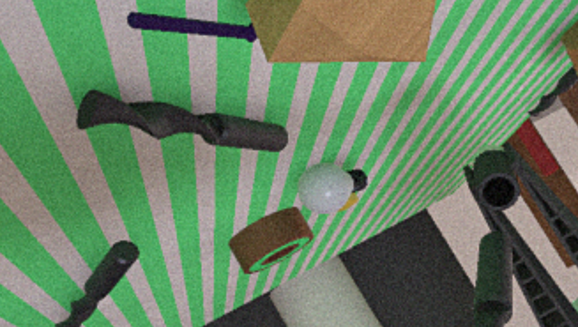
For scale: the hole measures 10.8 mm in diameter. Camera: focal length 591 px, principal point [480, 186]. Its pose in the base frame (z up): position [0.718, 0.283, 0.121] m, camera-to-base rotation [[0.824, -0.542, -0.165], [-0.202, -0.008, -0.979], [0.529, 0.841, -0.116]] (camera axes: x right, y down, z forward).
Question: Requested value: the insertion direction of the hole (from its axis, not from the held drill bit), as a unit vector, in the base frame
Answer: [0.00, -0.88, -0.47]

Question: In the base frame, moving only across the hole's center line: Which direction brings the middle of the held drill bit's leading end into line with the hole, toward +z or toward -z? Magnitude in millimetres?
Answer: 7.5 mm -z

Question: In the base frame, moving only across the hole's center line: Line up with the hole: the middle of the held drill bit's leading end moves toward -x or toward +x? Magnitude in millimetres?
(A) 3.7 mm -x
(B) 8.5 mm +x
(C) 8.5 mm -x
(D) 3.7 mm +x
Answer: B

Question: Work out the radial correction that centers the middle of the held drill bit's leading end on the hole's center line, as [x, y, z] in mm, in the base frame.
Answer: [8.5, 4.1, -7.5]

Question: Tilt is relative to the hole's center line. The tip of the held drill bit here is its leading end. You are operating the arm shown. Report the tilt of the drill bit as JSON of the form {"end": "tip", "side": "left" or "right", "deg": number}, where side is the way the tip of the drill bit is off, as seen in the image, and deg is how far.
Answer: {"end": "tip", "side": "right", "deg": 7}

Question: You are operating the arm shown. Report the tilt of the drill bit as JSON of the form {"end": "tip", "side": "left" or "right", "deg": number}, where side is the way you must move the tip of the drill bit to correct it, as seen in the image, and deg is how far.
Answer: {"end": "tip", "side": "left", "deg": 7}

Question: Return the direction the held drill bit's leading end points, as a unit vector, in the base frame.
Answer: [0.10, -0.91, -0.41]

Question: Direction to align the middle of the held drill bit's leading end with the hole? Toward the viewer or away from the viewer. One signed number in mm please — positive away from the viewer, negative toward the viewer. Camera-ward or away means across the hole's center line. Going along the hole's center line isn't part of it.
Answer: -11.2

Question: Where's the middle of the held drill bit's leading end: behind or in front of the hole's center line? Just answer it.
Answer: Behind
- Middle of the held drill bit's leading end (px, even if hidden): [495, 244]
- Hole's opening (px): [498, 192]
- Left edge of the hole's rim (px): [482, 195]
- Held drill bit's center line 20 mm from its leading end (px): [494, 278]
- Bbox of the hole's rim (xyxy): [482, 176, 514, 206]
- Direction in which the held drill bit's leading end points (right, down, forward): [0.04, -0.39, 0.92]
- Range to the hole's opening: 19.4 cm
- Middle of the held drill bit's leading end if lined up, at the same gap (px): [503, 209]
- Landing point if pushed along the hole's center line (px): [491, 224]
